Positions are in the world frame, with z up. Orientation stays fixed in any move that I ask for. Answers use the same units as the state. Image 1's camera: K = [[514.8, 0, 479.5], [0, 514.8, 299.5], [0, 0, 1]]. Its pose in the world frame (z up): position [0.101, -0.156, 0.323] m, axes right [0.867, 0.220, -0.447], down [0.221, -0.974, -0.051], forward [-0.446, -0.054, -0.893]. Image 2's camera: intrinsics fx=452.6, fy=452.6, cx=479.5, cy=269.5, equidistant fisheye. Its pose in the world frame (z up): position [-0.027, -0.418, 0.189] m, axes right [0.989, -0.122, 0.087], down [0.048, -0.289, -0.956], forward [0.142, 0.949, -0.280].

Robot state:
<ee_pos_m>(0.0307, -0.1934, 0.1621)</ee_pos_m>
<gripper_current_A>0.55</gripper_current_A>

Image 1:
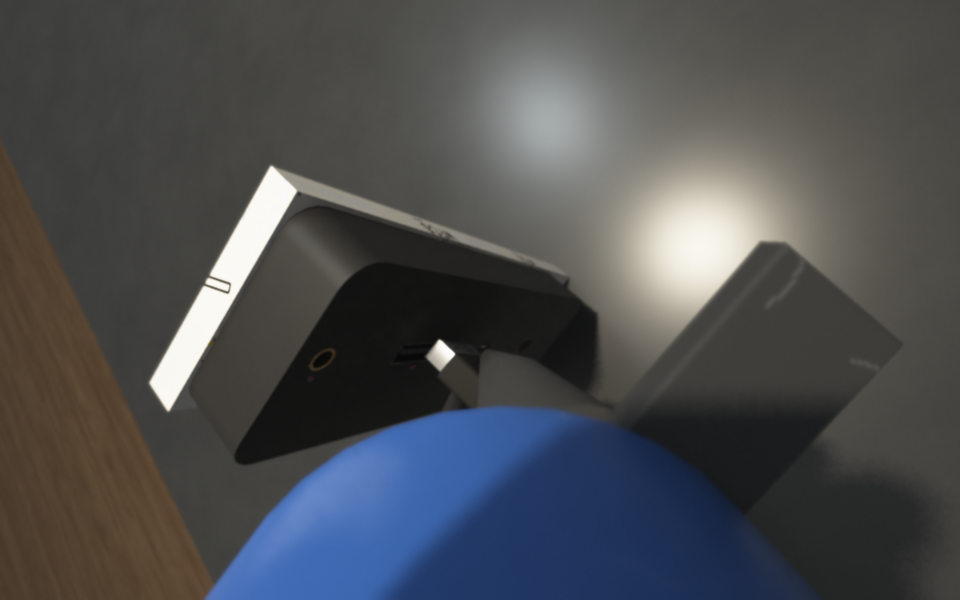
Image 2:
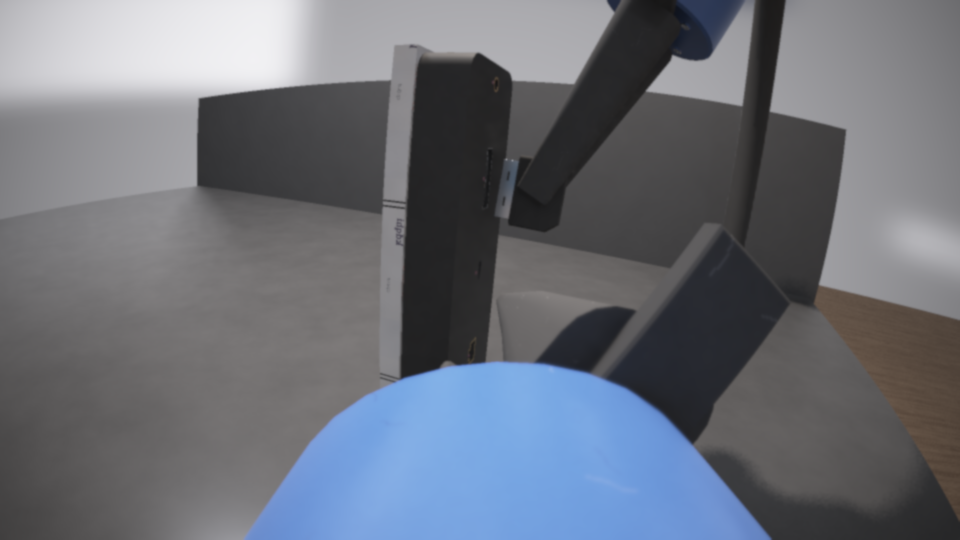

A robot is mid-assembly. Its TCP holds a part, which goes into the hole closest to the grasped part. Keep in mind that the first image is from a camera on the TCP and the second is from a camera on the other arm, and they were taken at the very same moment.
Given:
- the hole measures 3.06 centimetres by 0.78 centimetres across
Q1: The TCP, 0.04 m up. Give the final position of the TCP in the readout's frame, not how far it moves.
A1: (0.0307, -0.1934, 0.2021)
